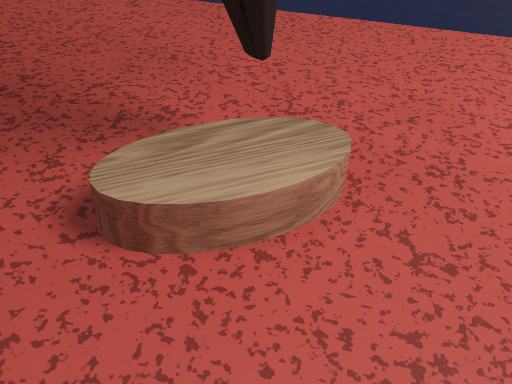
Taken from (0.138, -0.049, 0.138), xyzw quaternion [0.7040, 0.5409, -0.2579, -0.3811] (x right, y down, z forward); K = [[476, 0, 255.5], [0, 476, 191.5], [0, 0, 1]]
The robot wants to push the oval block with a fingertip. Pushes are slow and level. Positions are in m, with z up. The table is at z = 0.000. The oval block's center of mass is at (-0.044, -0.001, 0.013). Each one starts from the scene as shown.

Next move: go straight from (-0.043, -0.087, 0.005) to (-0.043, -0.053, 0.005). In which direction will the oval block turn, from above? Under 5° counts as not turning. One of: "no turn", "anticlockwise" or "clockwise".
no turn

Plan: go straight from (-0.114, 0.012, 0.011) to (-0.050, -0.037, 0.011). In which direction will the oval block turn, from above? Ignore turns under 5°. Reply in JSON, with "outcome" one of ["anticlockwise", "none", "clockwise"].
{"outcome": "anticlockwise"}

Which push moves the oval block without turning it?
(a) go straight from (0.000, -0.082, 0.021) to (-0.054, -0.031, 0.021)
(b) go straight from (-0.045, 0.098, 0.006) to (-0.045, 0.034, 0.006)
(b)

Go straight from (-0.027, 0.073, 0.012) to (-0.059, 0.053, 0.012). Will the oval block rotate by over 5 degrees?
Yes.

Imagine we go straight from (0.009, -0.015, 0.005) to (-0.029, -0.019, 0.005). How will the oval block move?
It slides, and turns clockwise by about 20° (seen from above).

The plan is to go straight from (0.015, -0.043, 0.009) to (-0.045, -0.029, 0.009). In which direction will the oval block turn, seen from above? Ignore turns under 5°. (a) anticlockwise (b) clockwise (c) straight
b

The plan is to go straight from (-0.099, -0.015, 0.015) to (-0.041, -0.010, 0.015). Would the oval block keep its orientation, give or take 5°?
No

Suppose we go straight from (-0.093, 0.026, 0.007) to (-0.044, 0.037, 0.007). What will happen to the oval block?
It slides, and turns clockwise by about 35° (seen from above).

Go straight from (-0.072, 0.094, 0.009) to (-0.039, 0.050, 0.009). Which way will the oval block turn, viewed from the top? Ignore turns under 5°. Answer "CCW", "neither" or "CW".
CW

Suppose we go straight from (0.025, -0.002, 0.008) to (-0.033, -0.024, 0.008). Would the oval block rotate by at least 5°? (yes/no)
yes
